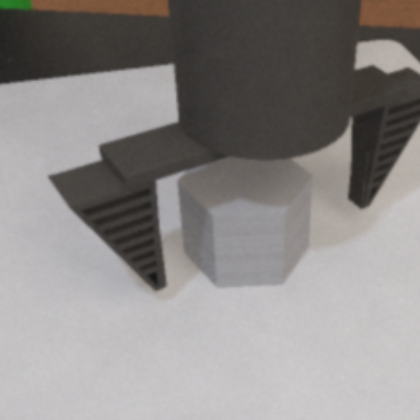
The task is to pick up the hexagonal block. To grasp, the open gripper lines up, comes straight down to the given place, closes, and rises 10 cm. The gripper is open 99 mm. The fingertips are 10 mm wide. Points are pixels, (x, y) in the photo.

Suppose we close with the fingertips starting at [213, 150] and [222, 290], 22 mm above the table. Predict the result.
It's held firmly, and lifts cleanly.
